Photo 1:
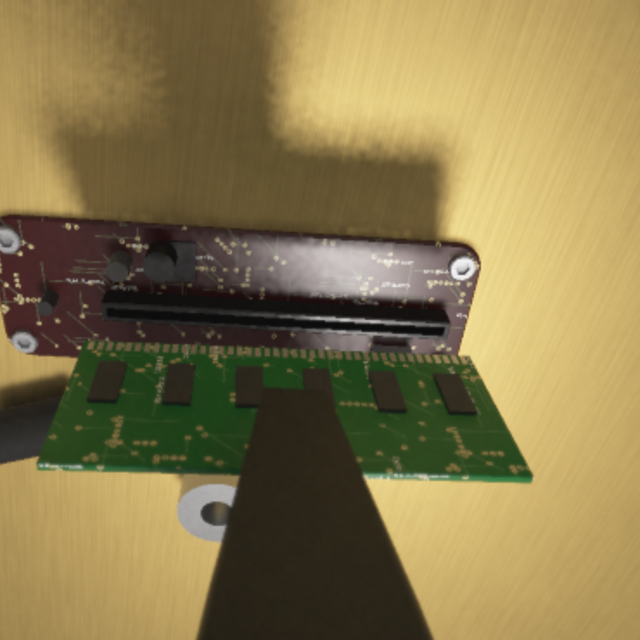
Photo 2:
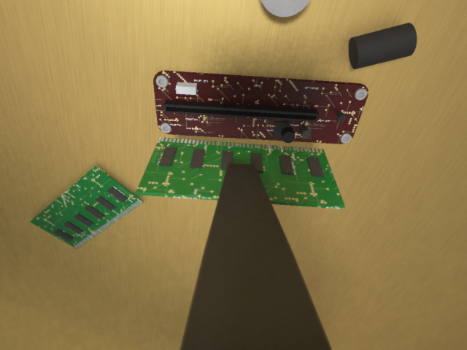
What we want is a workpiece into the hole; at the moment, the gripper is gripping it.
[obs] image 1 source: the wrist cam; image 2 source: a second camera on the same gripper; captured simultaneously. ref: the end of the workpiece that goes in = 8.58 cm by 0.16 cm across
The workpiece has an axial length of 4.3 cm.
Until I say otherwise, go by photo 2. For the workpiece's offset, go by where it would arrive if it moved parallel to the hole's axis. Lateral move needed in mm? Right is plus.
1.1 mm

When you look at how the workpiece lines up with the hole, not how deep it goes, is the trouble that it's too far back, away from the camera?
Yes

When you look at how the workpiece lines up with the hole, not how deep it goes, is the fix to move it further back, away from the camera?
No

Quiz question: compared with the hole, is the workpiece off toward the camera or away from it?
Away from it

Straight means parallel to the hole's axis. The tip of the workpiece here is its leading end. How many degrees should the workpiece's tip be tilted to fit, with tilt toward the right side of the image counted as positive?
-2.1°

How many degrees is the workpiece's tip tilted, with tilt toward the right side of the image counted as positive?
2.1°

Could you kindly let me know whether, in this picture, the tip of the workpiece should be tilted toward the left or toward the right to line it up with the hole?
The tip should be tilted toward the left.

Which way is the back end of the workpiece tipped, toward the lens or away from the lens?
Away from the lens
